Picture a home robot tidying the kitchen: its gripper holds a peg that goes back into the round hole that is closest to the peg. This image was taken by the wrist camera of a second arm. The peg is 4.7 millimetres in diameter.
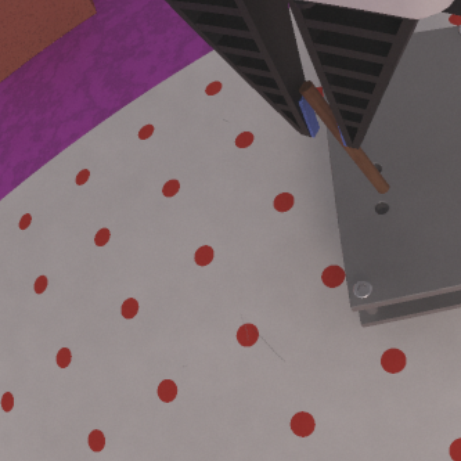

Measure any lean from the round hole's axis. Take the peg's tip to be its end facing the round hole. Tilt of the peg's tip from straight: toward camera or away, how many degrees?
Toward, 11.5°
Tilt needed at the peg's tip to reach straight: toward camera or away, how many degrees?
Away, 11.5°
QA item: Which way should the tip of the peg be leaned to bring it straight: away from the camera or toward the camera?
The tip should be leaned 11.5° away from the camera.
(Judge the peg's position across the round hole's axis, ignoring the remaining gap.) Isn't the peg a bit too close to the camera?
No
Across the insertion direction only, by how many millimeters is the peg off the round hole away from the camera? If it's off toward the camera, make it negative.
+3 mm
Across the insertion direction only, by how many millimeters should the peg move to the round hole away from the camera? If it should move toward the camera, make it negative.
-3 mm
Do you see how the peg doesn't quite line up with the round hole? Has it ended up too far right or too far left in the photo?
It's ended up too far right.
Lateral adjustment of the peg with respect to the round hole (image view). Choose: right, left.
Left
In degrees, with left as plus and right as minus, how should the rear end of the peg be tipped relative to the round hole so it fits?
-16.6°
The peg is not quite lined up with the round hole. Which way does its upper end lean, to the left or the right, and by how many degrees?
To the left, 16.6°
